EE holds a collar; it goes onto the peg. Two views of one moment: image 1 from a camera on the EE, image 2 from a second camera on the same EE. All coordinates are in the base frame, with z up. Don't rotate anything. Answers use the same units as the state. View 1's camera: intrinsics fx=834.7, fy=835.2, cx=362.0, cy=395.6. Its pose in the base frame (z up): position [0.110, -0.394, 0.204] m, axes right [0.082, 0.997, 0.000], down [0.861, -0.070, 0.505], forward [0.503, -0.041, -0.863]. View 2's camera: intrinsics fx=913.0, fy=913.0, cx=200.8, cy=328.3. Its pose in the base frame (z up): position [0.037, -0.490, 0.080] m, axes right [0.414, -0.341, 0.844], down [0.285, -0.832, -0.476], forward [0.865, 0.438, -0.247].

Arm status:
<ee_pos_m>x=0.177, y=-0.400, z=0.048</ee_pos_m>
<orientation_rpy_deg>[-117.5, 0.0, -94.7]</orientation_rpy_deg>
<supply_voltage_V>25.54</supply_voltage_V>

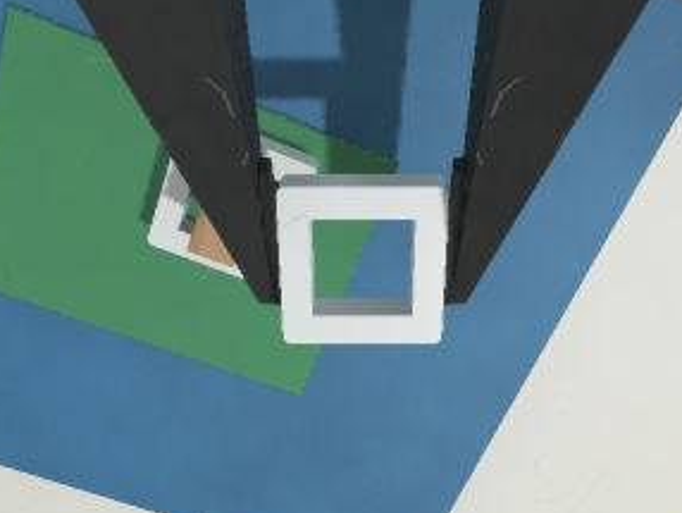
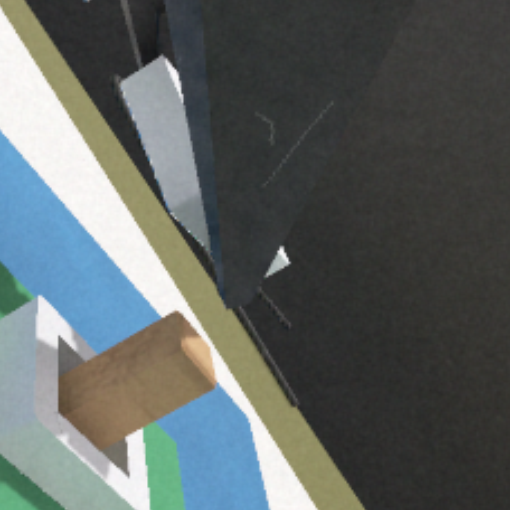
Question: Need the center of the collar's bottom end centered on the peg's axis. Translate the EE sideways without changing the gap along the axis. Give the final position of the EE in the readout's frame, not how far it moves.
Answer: x=0.175, y=-0.429, z=0.048
